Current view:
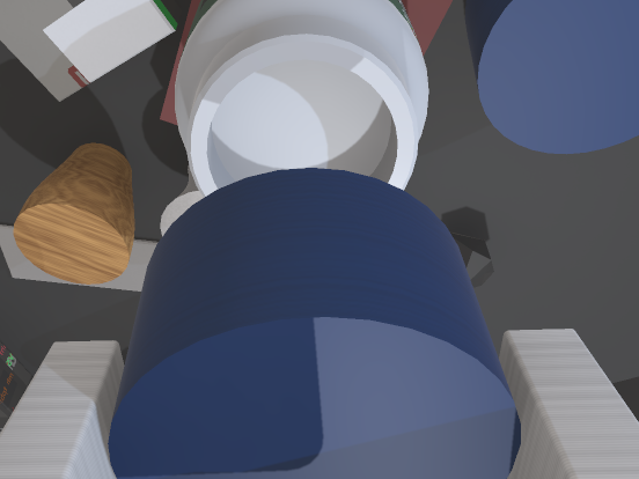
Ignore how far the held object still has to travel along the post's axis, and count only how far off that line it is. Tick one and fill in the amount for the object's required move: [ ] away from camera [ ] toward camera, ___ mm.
Toward camera, 5 mm

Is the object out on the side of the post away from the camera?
Yes
